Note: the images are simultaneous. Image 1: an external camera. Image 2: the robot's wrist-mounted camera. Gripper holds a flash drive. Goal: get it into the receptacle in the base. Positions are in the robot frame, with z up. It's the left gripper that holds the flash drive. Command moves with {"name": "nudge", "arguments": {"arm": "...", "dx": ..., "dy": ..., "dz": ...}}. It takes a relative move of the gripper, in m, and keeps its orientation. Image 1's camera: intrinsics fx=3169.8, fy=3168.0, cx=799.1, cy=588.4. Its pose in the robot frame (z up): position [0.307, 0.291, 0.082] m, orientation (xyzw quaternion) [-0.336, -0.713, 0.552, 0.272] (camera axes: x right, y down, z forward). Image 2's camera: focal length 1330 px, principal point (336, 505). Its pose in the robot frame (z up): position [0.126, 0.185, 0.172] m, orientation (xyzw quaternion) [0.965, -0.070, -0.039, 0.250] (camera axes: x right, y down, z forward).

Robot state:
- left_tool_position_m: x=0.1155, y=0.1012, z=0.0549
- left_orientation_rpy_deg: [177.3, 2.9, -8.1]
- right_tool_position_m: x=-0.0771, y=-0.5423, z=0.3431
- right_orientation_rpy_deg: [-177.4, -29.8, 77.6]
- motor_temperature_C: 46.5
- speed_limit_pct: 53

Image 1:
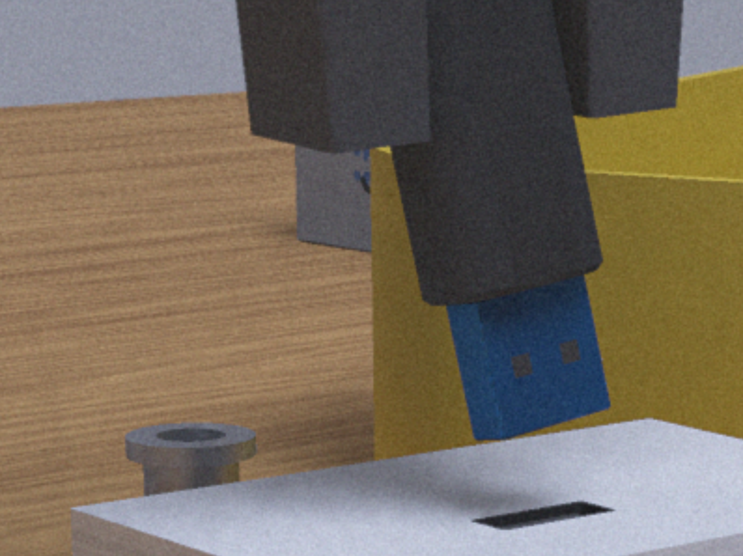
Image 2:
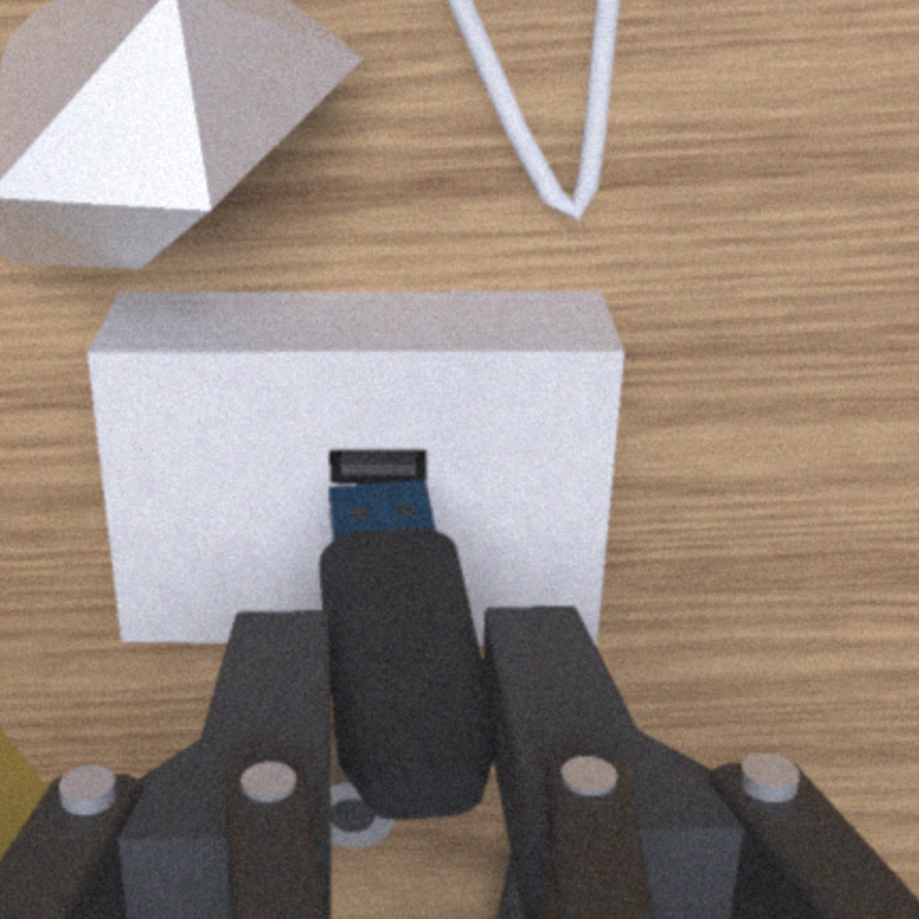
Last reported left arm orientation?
[177.3, 2.9, -8.1]
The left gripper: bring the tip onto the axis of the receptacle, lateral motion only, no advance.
{"name": "nudge", "arguments": {"arm": "left", "dx": 0.0000, "dy": 0.0000, "dz": 0.0000}}
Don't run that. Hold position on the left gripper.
{"name": "nudge", "arguments": {"arm": "left", "dx": 0.0000, "dy": 0.0000, "dz": 0.0000}}
